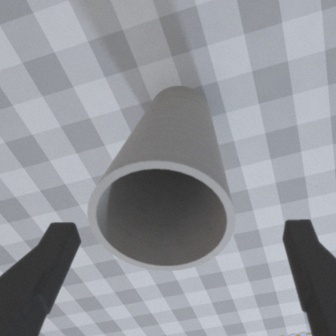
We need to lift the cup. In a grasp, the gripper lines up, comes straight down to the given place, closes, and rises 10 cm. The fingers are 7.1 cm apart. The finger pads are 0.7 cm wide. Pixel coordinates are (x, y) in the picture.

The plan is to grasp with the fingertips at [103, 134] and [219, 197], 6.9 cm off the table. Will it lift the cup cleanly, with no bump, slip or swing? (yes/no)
yes
